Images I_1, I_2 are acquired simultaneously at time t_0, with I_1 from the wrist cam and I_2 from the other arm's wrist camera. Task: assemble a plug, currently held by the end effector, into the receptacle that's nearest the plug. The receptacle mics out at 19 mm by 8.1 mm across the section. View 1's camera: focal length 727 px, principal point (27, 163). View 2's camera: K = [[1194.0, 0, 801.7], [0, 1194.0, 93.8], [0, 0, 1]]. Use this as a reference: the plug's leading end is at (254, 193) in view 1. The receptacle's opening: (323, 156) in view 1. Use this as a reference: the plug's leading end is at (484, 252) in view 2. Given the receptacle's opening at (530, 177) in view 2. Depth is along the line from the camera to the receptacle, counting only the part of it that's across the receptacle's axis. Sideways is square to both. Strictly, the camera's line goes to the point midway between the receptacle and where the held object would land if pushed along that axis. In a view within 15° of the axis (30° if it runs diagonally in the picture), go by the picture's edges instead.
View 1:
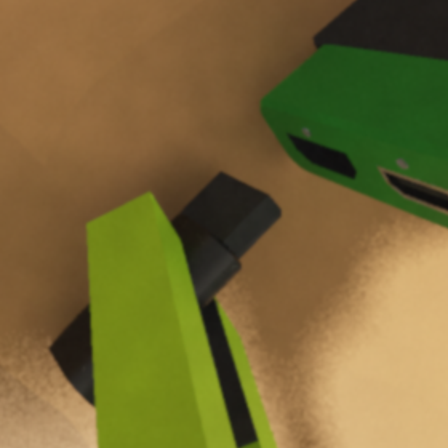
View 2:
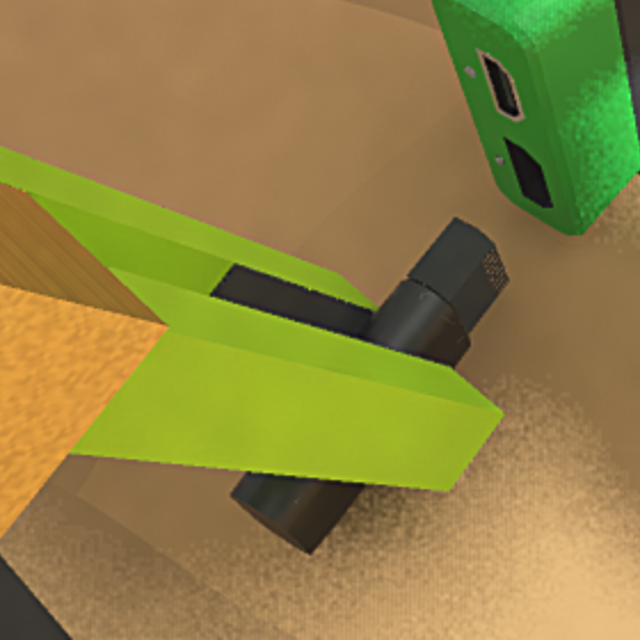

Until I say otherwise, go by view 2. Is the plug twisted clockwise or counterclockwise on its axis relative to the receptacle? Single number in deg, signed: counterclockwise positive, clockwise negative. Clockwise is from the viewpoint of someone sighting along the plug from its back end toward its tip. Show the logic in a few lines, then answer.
Across its tip, its midline runs from (467, 244) to (502, 261)
Matched to the receptacle, that would run from (467, 243) to (503, 262)
So it's rolled about 1° counterclockwise
Answer: +1
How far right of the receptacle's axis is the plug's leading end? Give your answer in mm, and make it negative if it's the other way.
+3.3
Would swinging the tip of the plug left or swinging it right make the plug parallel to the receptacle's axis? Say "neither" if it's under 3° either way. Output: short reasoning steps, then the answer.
Tip at (484, 252)
50 mm back along its center line: (286, 505)
If it were straight, that would be at (264, 490)
The difference has a component of 26.1 px right
At about 6.55 px/mm, that's 26.1 / 6.55 = 4.0 mm
Its back end leans asin(4.0 / 50) = 5° that way, so its tip points left
Answer: right
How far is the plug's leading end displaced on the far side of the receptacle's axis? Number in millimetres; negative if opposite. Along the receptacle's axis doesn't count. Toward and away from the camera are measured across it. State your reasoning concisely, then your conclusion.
View 2: tip at (484, 252), receptacle at (530, 177)
View 1: tip at (254, 193), receptacle at (323, 156)
Let g be the gap along the axis, d the offset away from view 2's camera, and s the offset to the right in view 2
s ≈ 3.3 mm
In view 2 it looks 14.9 mm out along the axis: 0.94 g + 0.34 d = 14.9
In view 1 it looks -3.5 mm across the axis (down is positive): -0.91 d + 0.42 s = -3.5
Solving: g = 13.9 mm, d = 5.4 mm
Answer: +5.4
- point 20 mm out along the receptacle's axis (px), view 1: (248, 222)
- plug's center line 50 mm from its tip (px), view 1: (85, 365)
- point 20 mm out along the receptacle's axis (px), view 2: (452, 260)
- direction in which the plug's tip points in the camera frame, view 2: [0.46, -0.70, 0.54]
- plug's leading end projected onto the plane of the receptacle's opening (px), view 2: (536, 196)
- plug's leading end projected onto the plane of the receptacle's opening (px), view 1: (304, 150)
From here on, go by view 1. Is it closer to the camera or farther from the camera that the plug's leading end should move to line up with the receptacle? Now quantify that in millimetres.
closer, 5.3 mm
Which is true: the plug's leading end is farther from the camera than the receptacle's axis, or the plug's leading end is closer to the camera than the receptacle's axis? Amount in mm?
farther, 5.3 mm
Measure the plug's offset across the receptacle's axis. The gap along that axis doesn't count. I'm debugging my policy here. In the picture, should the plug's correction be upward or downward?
Downward
